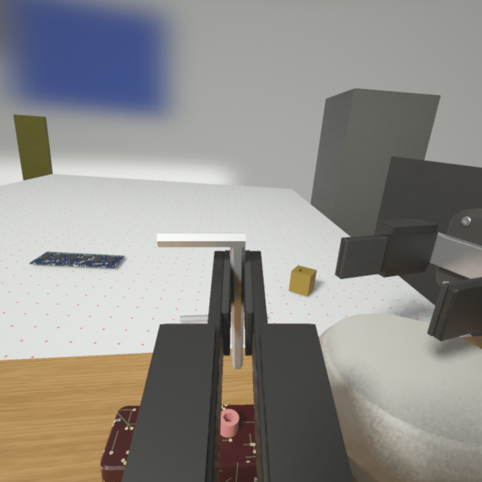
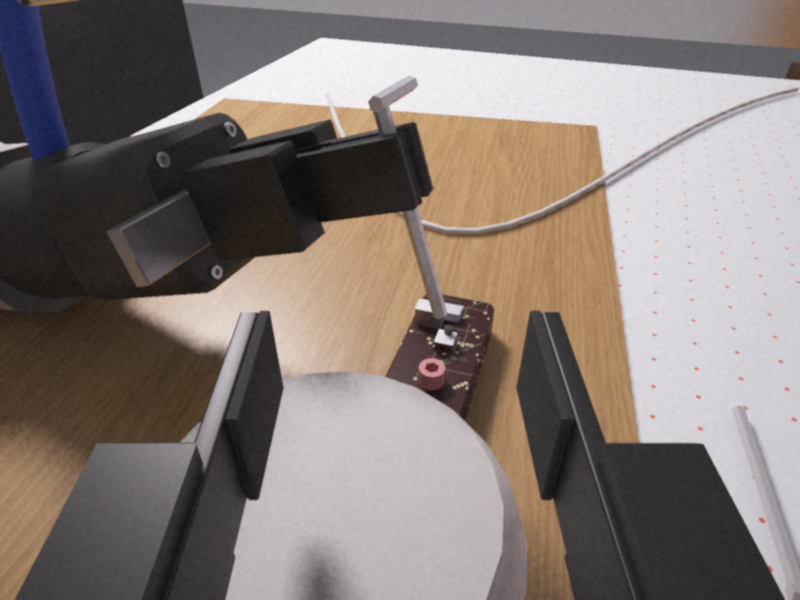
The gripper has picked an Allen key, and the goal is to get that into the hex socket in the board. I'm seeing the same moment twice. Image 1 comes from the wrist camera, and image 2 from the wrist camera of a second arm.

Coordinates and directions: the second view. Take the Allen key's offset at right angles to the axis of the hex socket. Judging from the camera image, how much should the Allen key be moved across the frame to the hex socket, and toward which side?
2 mm toward the left

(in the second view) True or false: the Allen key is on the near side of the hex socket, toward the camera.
True

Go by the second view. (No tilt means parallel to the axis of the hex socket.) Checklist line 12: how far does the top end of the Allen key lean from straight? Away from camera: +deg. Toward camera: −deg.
10°

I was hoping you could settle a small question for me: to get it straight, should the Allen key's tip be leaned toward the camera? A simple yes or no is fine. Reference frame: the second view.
No

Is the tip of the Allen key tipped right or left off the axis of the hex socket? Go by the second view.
Right

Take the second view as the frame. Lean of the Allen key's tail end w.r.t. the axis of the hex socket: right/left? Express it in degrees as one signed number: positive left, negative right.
16
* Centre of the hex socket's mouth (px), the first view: x=228, y=417
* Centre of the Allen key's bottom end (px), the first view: x=237, y=365
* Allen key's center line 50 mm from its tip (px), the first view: x=237, y=285
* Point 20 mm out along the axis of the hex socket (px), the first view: x=231, y=382
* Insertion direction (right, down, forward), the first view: [-0.07, 0.94, 0.32]
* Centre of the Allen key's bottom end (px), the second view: x=440, y=315
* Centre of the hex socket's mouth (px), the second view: x=431, y=367
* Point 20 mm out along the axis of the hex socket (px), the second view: x=433, y=325
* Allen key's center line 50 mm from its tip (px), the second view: x=398, y=170
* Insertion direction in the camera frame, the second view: [0.01, 0.79, 0.61]
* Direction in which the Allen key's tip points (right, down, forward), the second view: [0.27, 0.86, 0.43]
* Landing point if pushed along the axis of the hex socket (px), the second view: x=437, y=373
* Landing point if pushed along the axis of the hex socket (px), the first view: x=233, y=412

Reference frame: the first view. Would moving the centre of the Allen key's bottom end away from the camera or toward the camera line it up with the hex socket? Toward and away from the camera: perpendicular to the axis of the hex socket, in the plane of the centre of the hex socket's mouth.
Toward

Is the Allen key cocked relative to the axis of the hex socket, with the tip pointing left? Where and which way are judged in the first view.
No

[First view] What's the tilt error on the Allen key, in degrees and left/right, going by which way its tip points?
3° right

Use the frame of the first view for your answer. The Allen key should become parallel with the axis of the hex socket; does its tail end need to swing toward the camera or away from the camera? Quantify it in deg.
Away, 19°

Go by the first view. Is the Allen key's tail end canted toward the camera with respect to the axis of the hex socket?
Yes
